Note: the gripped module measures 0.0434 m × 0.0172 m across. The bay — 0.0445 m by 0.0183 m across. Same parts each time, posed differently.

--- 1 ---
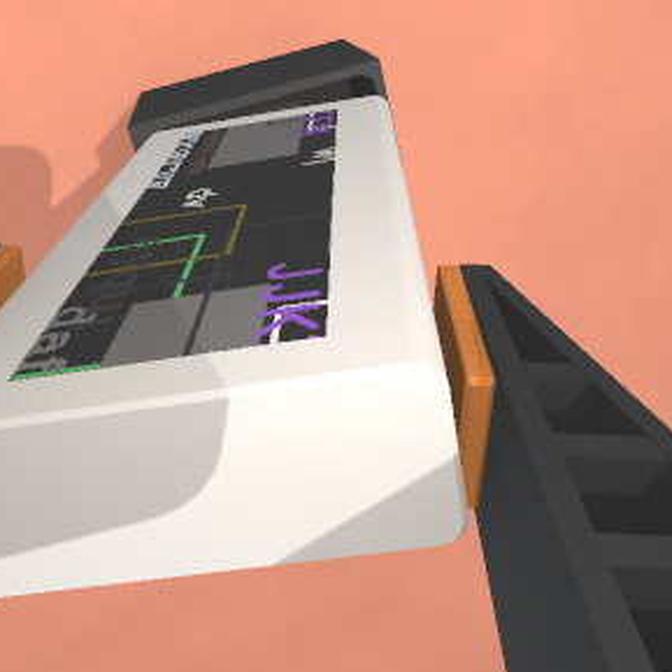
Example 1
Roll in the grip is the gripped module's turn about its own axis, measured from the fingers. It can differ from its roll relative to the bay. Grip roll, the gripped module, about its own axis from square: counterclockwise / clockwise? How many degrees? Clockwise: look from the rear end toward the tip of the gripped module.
Counterclockwise, 12°
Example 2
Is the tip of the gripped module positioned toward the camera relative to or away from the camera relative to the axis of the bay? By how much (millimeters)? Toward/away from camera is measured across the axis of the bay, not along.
0 mm

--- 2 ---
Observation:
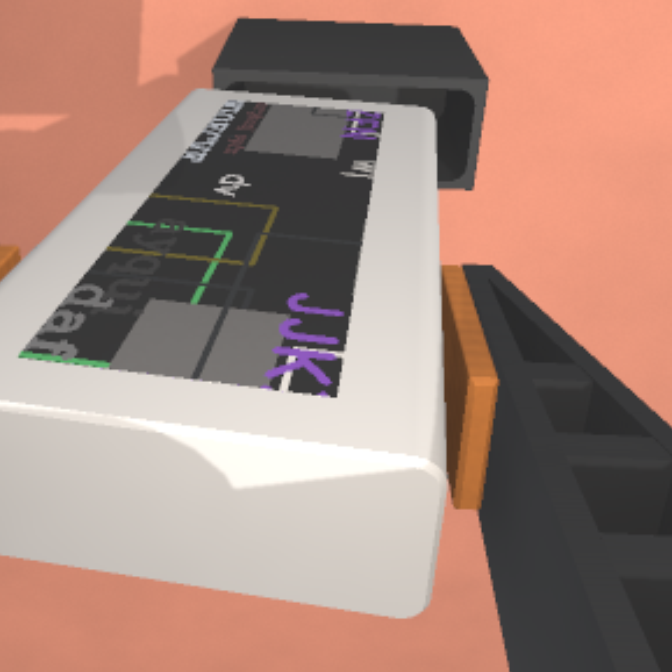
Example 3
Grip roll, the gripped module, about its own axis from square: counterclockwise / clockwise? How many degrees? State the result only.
0°
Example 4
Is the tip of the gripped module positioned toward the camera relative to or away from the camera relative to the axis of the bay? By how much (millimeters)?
Away, 1 mm
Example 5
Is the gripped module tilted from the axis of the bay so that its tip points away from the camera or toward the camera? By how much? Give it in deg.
Away, 2°

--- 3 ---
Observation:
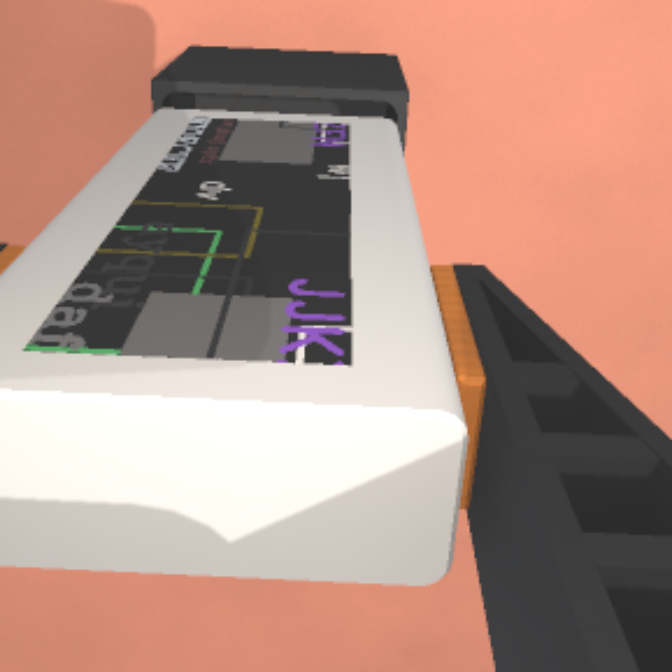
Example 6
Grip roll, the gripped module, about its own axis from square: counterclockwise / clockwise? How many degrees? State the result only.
0°
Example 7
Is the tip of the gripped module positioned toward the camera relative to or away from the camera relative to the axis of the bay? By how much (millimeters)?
0 mm
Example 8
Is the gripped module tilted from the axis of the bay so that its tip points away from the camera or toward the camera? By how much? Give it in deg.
0°

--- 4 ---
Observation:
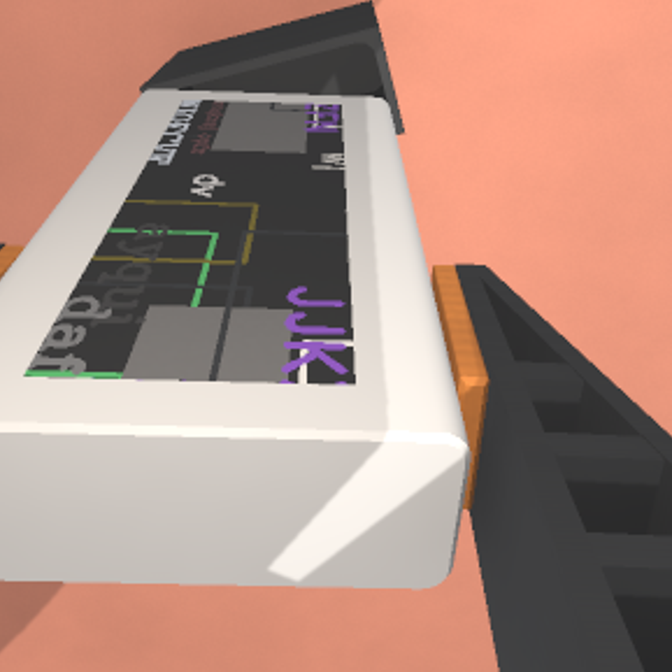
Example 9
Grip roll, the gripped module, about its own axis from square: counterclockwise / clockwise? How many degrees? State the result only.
0°
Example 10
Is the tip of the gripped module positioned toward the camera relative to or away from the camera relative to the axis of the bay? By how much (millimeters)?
0 mm
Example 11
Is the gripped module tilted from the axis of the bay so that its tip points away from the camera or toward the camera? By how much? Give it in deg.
Toward, 3°

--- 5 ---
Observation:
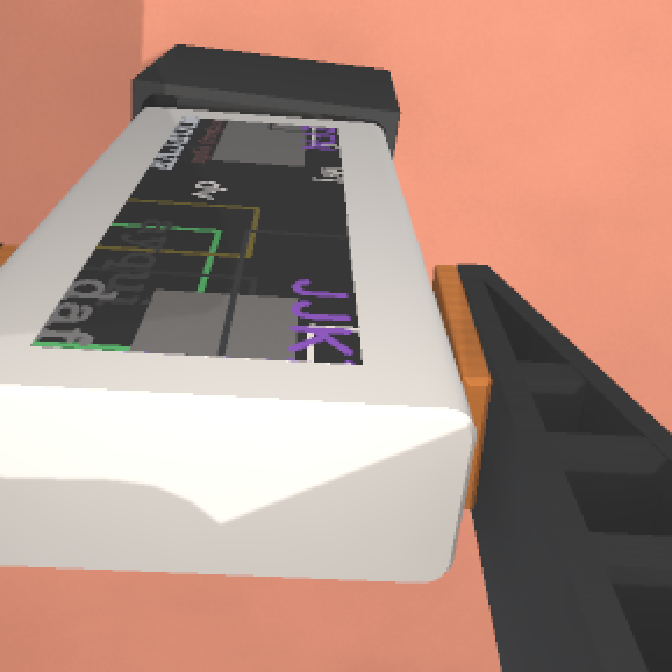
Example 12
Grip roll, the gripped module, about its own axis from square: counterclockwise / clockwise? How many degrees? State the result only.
Clockwise, 3°
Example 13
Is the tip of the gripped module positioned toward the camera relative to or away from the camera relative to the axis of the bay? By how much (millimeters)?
0 mm
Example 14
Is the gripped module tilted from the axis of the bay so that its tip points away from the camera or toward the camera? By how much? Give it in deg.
Away, 1°

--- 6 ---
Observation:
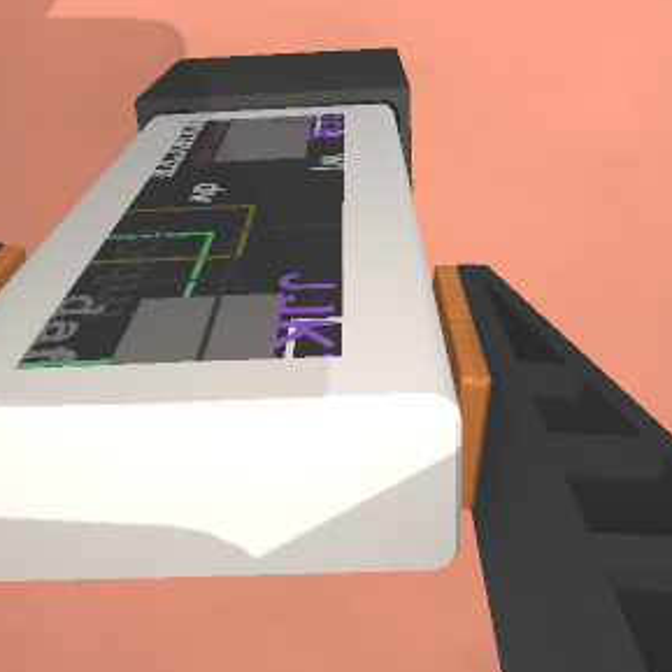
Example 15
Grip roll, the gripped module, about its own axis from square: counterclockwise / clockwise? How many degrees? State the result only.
Counterclockwise, 6°
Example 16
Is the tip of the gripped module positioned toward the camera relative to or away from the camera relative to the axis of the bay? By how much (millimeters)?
0 mm
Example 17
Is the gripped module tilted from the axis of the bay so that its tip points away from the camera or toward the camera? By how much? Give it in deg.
0°

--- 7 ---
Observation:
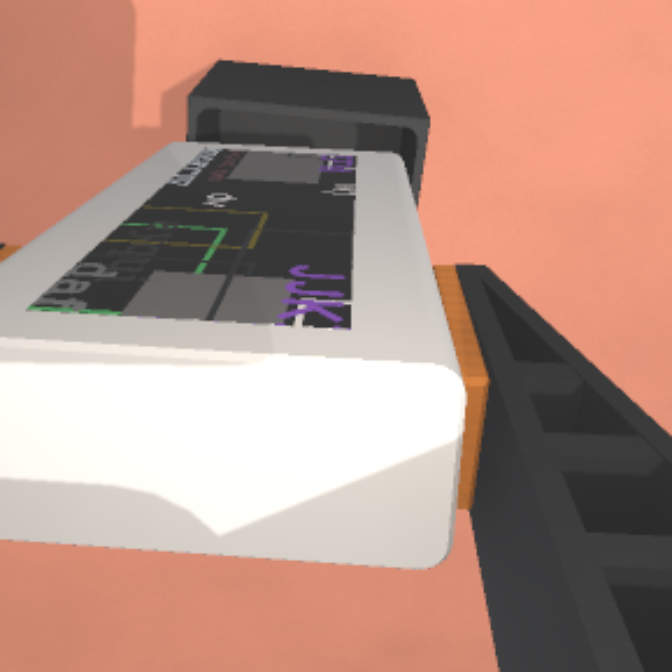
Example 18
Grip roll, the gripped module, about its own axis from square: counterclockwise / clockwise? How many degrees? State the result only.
0°
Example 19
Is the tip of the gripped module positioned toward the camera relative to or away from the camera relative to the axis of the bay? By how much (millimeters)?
Away, 1 mm
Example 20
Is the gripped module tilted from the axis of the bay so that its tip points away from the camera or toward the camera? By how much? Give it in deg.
Away, 7°
